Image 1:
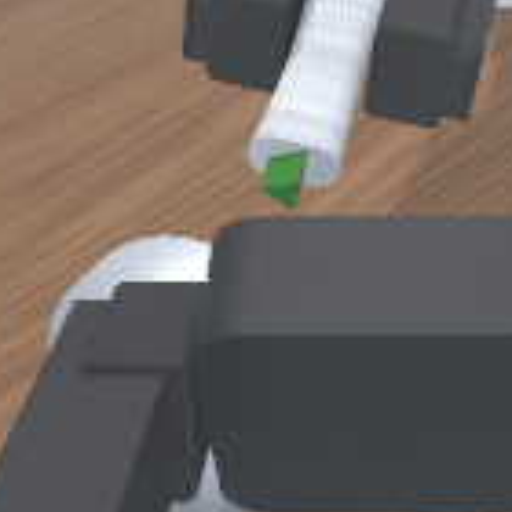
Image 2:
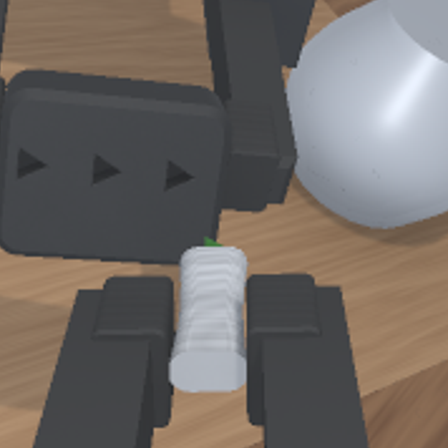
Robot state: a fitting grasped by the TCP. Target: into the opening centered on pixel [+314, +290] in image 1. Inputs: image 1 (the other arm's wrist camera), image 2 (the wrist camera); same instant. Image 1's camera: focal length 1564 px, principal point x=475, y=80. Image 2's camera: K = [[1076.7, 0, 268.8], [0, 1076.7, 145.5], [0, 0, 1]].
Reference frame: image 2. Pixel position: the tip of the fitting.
x=214, y=249
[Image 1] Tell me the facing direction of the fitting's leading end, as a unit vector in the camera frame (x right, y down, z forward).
[-0.15, 0.64, -0.75]
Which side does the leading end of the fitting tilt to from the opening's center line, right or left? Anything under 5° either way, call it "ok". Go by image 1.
left
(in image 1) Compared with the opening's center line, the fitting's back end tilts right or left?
right
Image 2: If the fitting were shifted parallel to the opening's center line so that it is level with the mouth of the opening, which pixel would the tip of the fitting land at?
x=201, y=210
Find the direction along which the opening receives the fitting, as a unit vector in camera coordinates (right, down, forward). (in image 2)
[-0.18, -0.31, 0.93]
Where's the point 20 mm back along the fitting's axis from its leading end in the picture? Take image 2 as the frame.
x=211, y=307
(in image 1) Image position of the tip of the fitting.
x=282, y=193
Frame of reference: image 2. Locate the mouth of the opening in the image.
x=176, y=177
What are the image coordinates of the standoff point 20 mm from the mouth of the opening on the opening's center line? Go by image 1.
x=327, y=152
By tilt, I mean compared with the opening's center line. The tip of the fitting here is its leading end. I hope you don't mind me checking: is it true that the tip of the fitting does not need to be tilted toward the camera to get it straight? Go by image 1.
Yes
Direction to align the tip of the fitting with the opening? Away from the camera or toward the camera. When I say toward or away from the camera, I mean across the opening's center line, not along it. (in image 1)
toward
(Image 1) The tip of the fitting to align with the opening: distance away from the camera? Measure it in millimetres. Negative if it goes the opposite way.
-7
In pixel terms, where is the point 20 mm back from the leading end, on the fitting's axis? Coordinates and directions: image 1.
x=319, y=85
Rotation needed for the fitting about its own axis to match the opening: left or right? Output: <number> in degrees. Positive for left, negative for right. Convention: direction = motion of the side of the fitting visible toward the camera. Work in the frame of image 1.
9
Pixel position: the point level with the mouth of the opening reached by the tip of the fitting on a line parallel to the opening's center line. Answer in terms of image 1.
x=267, y=324
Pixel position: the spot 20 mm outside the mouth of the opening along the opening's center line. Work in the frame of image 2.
x=187, y=216
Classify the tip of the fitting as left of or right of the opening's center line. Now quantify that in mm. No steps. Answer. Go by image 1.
5 mm left
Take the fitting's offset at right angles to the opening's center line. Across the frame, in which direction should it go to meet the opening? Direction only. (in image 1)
right
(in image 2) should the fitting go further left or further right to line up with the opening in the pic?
further left
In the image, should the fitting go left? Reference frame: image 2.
Yes
